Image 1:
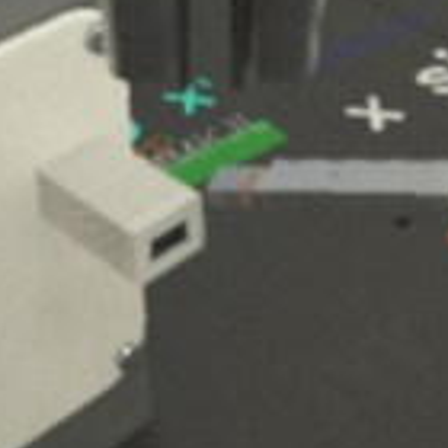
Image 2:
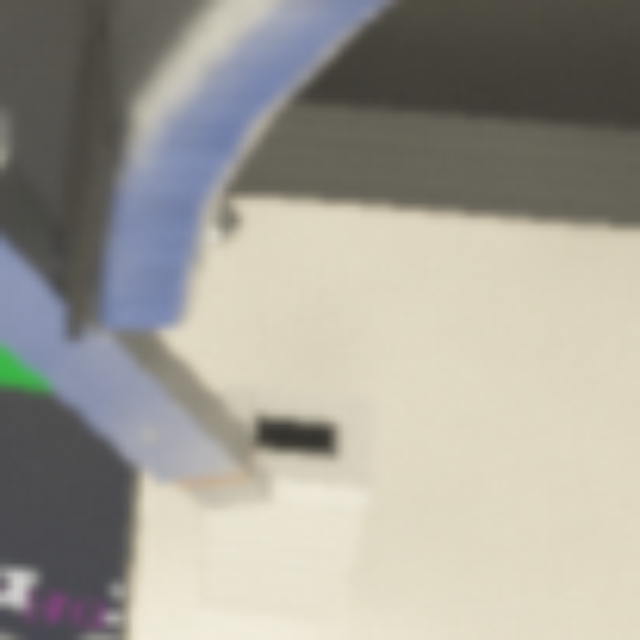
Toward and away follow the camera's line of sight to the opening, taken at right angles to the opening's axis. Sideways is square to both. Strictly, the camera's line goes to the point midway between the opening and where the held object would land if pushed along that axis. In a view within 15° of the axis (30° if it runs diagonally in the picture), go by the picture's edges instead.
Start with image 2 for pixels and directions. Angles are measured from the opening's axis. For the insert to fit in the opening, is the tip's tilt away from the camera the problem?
Yes
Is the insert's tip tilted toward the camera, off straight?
No.
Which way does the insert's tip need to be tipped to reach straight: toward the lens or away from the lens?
Toward the lens, by 16°.
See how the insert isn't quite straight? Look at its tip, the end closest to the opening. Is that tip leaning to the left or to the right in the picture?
Right
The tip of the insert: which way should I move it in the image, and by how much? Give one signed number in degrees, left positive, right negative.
24°
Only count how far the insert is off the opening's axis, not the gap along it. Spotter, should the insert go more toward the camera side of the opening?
No
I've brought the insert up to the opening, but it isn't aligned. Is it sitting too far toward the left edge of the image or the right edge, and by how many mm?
The left edge, 3.8 mm
